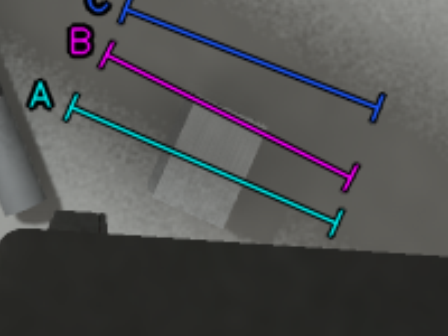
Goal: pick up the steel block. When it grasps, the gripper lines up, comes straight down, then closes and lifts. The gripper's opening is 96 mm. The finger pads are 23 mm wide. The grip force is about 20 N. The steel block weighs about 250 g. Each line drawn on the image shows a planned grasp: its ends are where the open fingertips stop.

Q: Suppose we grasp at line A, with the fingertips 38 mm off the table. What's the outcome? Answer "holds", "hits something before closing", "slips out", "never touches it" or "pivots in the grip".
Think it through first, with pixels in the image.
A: Open fingertips: [71, 107] and [336, 223]
Way in: clear.
Between the pads: nothing. They close 5 mm short of it.
Answer: never touches it
